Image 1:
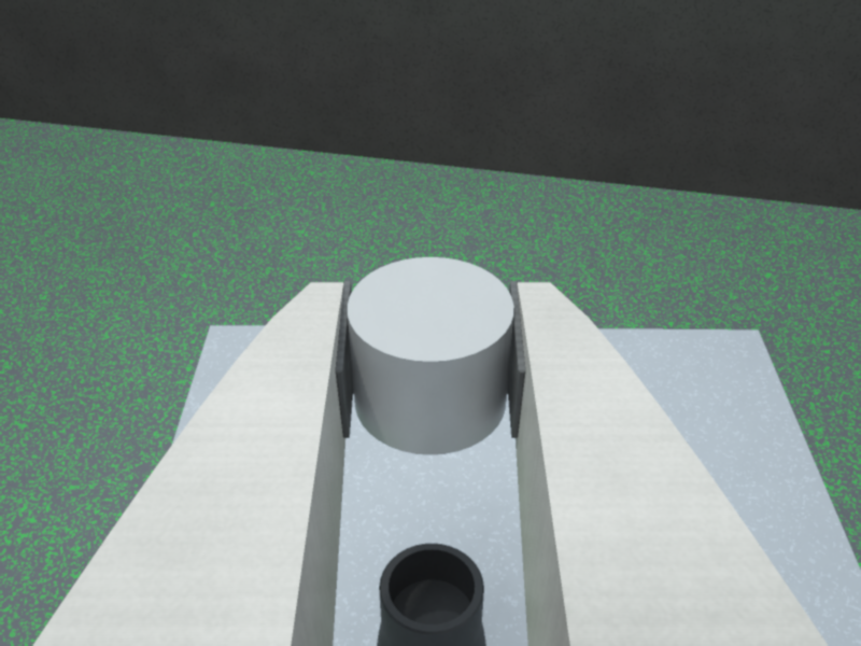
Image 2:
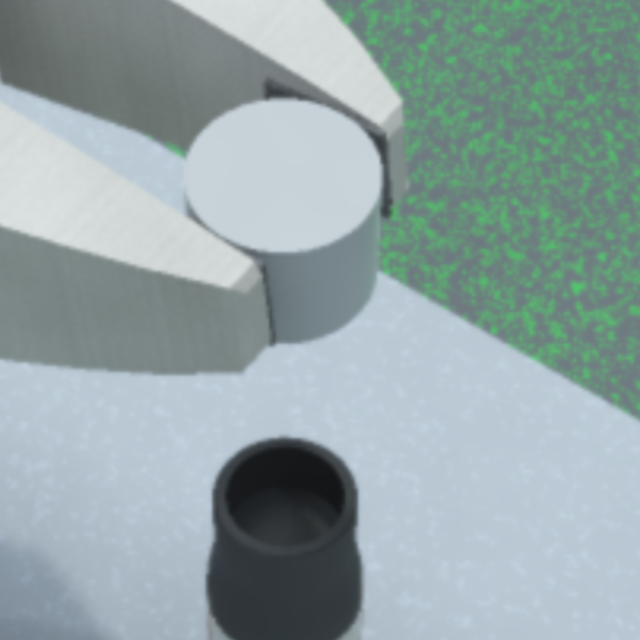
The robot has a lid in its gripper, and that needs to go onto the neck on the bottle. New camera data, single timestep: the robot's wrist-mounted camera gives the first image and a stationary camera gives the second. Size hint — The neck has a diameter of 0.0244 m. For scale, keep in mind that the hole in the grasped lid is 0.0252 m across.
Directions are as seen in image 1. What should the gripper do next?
Move the lid 1 mm away from the camera. Then push it straight on.
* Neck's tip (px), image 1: (431, 585)
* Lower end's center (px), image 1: (430, 398)
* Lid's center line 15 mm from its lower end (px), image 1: (430, 337)
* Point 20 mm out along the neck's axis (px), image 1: (431, 532)
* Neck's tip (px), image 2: (285, 495)
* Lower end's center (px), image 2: (282, 269)
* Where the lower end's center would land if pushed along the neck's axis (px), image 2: (282, 492)
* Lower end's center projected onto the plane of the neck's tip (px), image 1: (430, 588)
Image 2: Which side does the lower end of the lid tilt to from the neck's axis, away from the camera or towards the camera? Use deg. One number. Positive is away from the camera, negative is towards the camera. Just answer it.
0
